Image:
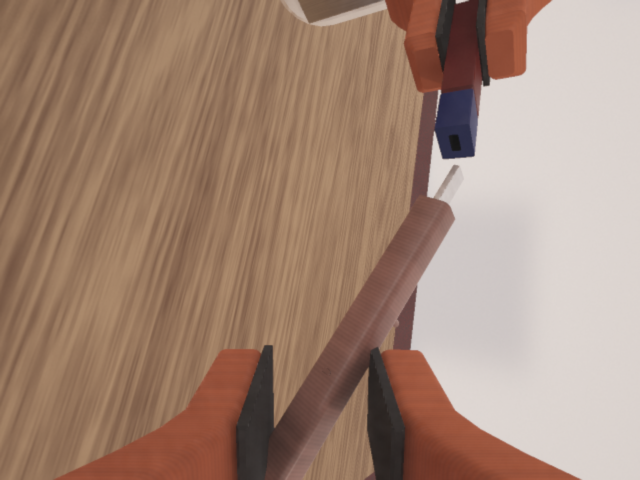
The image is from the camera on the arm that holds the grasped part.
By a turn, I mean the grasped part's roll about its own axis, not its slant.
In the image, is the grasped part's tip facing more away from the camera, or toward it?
Away
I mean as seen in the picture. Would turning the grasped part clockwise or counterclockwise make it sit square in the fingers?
Clockwise
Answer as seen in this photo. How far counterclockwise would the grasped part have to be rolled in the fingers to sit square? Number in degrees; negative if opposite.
-34
